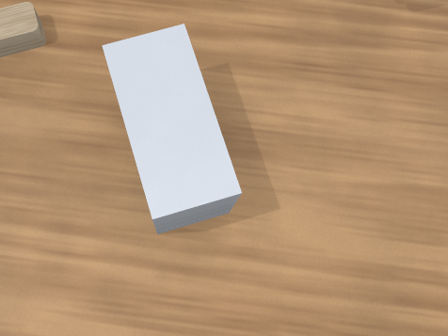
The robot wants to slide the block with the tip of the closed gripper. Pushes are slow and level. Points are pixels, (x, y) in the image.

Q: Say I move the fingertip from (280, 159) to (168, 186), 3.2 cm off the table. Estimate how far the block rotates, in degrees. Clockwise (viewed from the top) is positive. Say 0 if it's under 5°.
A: 38
